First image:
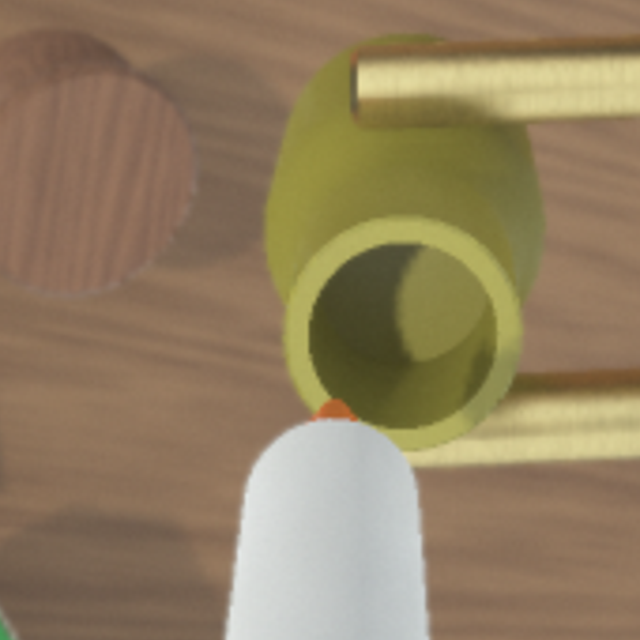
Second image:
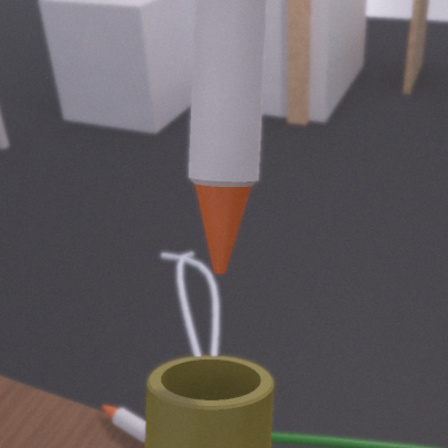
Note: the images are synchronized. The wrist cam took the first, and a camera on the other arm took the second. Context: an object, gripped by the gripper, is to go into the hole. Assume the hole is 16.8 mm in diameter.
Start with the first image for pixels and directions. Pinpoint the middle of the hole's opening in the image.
(403, 335)
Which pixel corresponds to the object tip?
(334, 410)
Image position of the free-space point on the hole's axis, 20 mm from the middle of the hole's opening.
(401, 429)
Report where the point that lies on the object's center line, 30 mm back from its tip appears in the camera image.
(328, 597)
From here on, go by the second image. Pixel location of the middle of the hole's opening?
(211, 378)
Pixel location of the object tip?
(219, 272)
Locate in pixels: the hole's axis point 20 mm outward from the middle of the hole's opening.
(216, 259)
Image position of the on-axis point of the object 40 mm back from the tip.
(229, 42)
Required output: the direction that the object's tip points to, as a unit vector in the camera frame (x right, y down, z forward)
[-0.05, 1.00, 0.07]
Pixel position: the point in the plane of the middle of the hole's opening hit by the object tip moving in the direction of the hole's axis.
(215, 365)
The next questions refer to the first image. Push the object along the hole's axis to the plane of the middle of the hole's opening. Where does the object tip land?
(342, 335)
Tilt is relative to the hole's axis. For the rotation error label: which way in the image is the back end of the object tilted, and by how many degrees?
Right, 2°
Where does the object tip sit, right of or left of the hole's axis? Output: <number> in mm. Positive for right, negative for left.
-5
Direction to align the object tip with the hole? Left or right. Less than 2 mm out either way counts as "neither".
right
